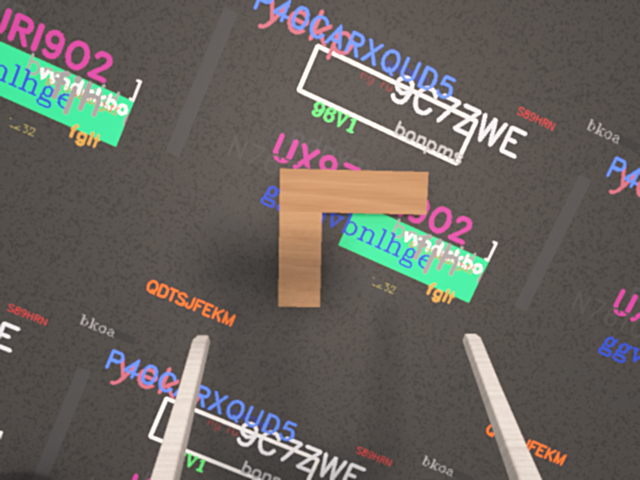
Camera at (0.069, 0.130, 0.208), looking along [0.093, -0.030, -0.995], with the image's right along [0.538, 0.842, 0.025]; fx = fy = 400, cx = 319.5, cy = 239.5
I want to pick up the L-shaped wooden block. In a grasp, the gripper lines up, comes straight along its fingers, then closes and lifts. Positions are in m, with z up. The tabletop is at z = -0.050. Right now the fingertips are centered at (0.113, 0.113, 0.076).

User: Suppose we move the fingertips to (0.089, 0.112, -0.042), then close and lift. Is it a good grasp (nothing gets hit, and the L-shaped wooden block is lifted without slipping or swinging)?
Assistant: Yes.

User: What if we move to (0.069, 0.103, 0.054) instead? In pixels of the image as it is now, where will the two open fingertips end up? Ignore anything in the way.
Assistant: (137, 240) and (362, 239)

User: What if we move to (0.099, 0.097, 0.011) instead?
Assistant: (200, 287) and (374, 286)
